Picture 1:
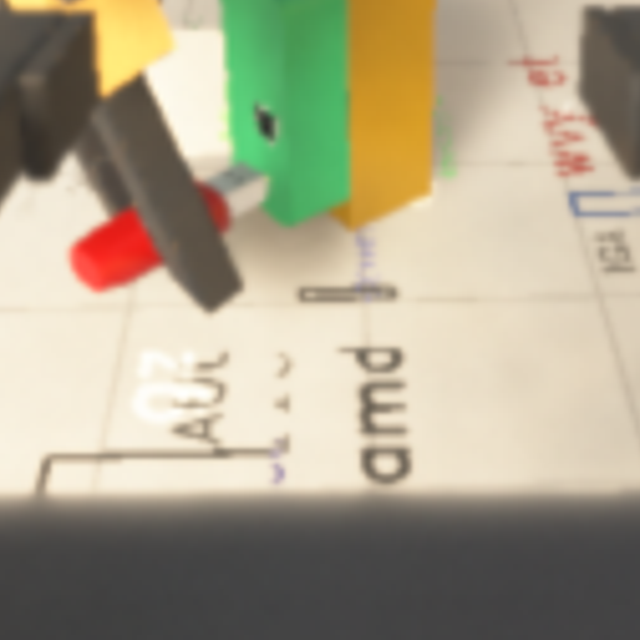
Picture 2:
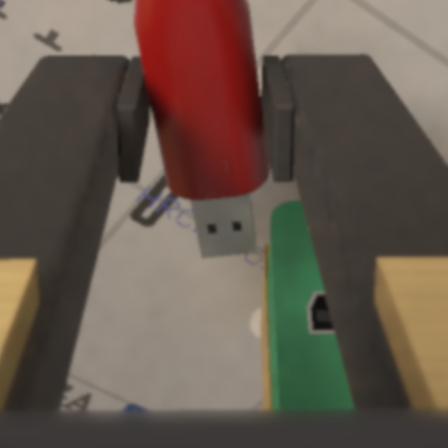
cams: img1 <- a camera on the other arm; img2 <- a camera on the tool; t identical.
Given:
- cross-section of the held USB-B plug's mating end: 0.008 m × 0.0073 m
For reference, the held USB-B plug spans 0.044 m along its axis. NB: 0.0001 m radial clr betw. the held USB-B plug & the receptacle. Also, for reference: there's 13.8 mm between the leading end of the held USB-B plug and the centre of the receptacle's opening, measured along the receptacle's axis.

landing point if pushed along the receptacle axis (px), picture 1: (306, 159)
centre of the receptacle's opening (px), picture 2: (337, 312)
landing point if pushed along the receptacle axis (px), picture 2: (228, 306)
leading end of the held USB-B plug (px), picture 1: (254, 181)
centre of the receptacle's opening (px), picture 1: (265, 124)
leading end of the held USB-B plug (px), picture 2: (228, 239)
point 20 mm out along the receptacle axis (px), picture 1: (190, 153)
